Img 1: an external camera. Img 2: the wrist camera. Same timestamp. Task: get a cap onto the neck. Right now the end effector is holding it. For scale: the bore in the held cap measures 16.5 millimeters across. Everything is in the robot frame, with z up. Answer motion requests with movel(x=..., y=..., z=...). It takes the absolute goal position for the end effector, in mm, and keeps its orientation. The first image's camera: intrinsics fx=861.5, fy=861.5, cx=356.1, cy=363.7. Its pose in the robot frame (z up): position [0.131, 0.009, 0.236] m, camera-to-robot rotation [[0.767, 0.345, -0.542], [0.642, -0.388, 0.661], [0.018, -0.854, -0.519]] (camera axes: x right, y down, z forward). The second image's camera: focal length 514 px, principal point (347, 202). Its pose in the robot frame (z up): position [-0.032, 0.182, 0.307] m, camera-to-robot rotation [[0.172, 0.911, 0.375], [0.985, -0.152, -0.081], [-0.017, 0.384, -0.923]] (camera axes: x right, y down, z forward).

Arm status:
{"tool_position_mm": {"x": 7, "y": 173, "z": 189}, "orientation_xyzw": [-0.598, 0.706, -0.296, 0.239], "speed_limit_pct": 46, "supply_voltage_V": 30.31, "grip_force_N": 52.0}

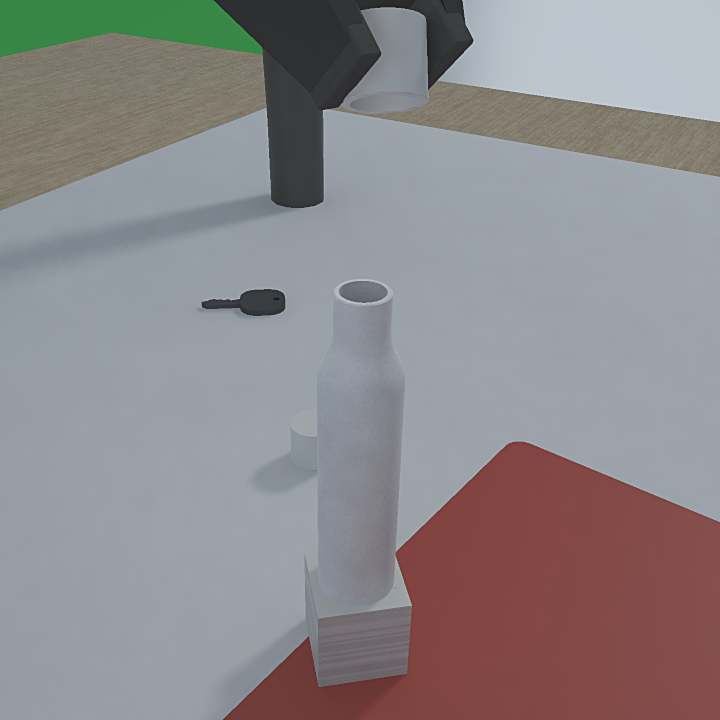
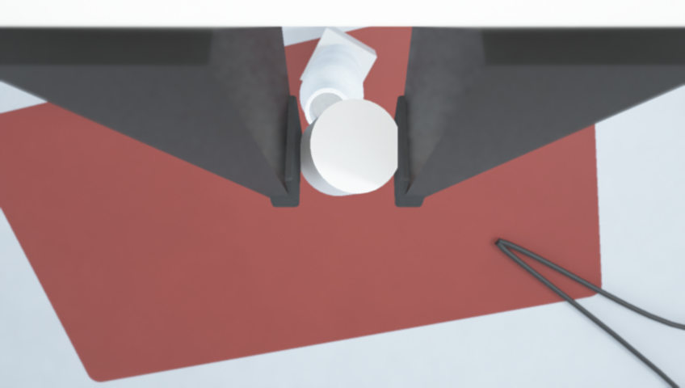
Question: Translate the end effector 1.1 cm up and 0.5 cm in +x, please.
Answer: movel(x=12, y=173, z=200)
